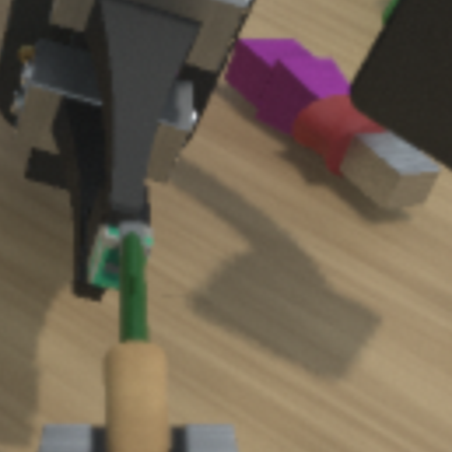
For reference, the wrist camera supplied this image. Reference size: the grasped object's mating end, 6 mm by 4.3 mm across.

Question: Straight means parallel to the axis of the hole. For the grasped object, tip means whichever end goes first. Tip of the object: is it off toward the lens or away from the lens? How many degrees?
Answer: Toward the lens, 5°
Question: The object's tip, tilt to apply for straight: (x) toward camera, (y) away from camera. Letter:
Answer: y
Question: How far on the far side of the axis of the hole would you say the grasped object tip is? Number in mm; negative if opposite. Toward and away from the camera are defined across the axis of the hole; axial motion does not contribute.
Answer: -6.7
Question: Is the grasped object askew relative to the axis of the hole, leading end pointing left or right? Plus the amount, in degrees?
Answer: 1 degree right
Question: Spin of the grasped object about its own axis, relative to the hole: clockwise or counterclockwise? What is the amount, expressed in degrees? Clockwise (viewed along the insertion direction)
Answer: Can't tell exactly from this view: somewhere between 6 degrees clockwise and 22 degrees counterclockwise. A closer look or another angle would help.
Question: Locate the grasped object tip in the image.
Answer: (131, 236)
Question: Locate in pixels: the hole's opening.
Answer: (119, 265)
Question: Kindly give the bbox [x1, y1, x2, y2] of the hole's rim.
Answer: [99, 245, 140, 285]
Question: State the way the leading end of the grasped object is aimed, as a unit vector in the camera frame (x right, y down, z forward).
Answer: [-0.02, -0.62, 0.78]
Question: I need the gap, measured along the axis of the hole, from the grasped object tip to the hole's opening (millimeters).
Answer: 1.6
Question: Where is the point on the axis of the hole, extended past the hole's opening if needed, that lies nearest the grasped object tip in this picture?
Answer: (120, 270)
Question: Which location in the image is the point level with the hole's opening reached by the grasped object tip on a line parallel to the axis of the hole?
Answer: (131, 231)
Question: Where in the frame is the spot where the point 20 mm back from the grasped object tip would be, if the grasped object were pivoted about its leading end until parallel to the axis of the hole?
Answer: (134, 300)
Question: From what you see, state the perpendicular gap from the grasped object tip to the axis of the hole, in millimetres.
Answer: 7.0
